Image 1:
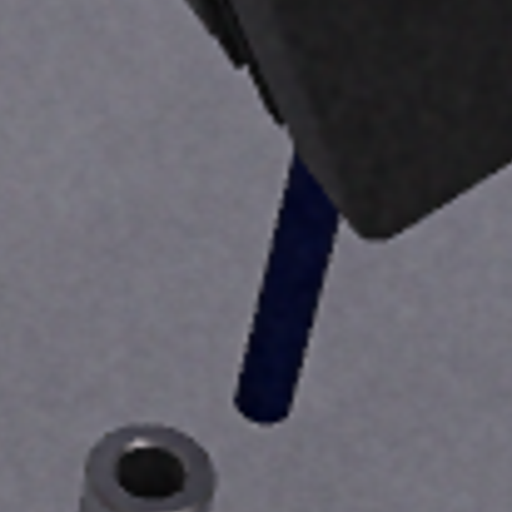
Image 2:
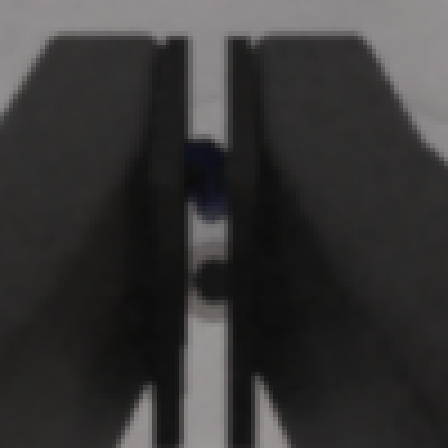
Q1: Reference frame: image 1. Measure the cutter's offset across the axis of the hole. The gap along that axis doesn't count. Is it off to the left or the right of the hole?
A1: right
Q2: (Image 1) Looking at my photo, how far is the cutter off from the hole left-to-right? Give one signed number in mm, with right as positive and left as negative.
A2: +6 mm
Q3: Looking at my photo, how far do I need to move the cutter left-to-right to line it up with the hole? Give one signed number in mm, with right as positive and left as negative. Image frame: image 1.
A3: -6 mm
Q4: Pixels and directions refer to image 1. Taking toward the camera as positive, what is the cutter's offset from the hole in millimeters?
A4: -5 mm
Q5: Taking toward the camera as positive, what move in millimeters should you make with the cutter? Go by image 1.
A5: 5 mm
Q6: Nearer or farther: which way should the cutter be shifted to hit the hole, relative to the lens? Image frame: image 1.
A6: Nearer
